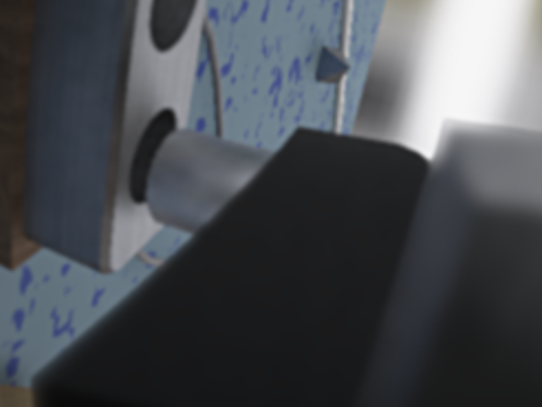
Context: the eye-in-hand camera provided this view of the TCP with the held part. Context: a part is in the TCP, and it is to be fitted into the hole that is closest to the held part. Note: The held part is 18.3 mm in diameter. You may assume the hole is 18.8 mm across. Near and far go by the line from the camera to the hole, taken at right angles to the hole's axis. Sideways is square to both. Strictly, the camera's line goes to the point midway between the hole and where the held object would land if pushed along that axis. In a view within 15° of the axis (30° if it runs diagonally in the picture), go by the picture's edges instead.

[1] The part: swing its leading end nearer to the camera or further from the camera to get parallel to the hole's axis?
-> nearer

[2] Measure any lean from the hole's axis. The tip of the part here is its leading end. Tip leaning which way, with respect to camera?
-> Away from the camera.

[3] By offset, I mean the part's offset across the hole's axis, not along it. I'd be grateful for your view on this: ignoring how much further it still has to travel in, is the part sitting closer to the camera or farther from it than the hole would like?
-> farther

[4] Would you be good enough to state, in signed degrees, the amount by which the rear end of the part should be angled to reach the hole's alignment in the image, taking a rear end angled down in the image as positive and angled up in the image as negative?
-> +3°

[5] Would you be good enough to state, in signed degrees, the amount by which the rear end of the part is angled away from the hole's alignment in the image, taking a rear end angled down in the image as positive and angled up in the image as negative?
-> -3°

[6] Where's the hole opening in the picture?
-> (154, 156)

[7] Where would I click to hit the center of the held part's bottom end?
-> (171, 175)

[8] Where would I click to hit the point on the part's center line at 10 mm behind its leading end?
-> (220, 190)

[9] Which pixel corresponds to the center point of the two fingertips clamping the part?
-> (333, 197)

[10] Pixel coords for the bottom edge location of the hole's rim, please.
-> (137, 204)

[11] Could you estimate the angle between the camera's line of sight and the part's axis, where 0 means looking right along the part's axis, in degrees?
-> 63°

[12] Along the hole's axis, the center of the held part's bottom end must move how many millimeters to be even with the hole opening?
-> 3.6 mm

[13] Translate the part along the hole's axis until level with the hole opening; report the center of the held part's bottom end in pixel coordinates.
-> (154, 169)

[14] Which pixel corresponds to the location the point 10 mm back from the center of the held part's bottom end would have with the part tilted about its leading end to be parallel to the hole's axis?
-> (221, 193)

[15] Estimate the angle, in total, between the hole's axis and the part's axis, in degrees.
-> 8°
